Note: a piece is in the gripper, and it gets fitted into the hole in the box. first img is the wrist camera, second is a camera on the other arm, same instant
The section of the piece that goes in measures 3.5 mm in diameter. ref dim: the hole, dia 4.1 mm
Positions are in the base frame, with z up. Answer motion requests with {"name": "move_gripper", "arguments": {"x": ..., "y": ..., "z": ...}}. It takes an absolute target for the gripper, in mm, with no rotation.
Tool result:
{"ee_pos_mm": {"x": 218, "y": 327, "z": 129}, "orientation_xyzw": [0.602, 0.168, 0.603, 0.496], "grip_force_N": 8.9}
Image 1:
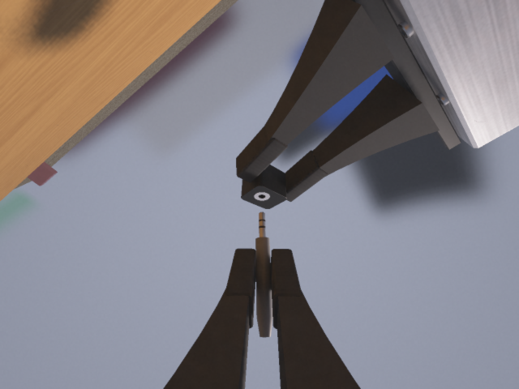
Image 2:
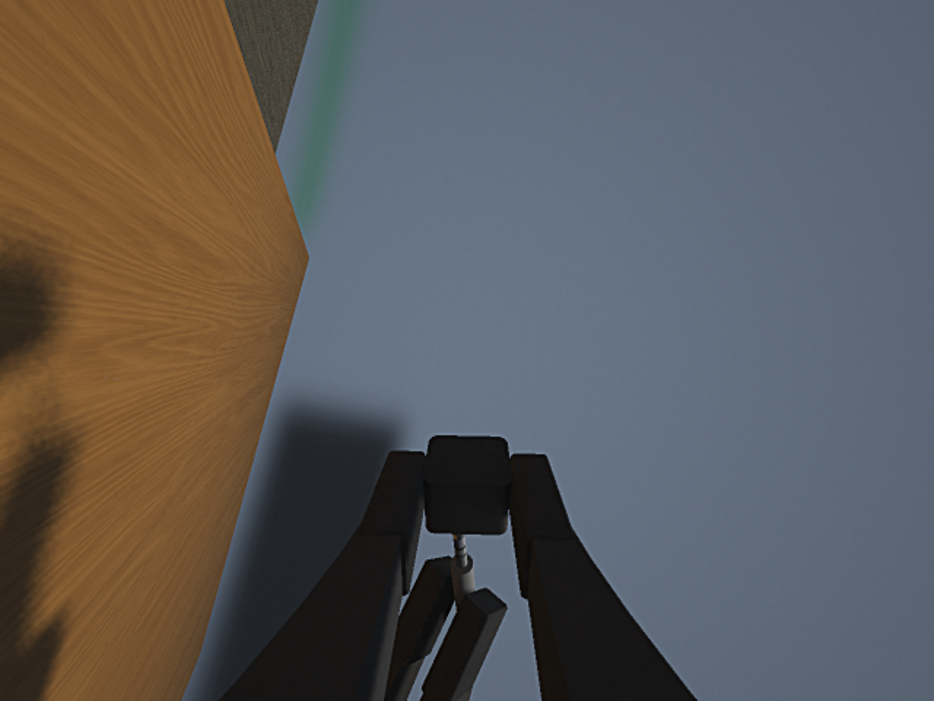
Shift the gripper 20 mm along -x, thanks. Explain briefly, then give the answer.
Now at {"x": 218, "y": 327, "z": 129}
Move by {"x": -20, "y": 0, "z": 0}
x: 218 - 20 = 198
y: 327 + 0 = 327
z: 129 + 0 = 129
Answer: {"name": "move_gripper", "arguments": {"x": 198, "y": 327, "z": 129}}
